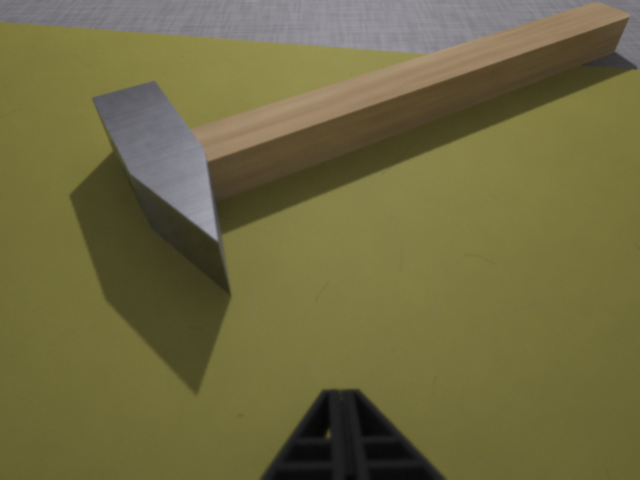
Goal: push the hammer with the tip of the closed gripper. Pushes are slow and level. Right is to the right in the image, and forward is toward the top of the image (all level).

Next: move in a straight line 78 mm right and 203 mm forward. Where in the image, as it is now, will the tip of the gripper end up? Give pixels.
(477, 37)

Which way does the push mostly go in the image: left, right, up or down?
up

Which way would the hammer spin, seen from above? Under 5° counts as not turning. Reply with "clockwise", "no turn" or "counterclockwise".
counterclockwise

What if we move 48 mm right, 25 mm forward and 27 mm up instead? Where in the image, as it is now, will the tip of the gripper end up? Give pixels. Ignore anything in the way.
(547, 252)

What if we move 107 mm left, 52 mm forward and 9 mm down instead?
(13, 269)

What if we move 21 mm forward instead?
(338, 333)
